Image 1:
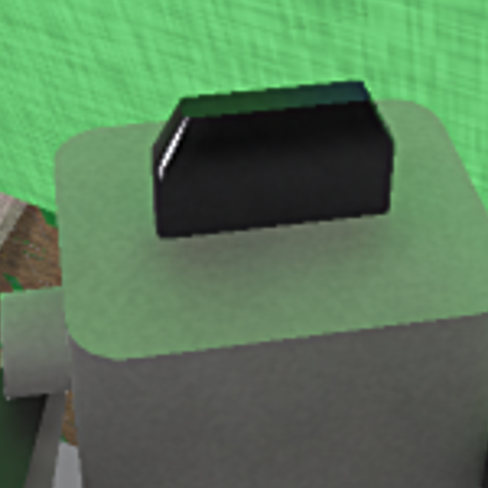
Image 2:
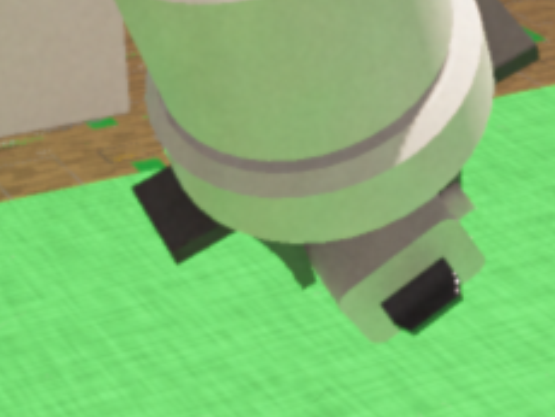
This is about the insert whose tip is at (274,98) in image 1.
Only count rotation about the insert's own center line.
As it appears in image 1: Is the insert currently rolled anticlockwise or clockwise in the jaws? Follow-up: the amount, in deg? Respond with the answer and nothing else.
12° anticlockwise
